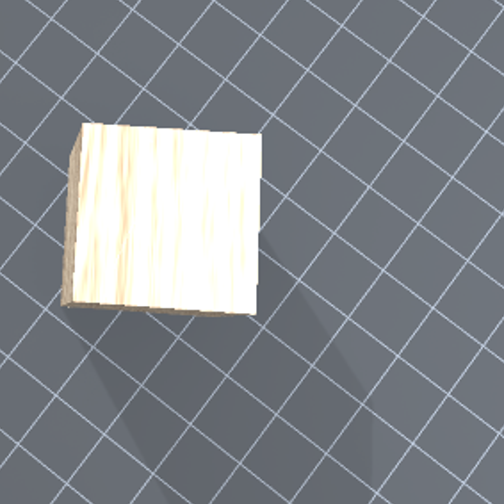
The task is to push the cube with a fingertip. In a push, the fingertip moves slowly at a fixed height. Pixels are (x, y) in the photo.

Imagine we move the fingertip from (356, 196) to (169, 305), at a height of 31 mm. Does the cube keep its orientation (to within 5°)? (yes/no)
no
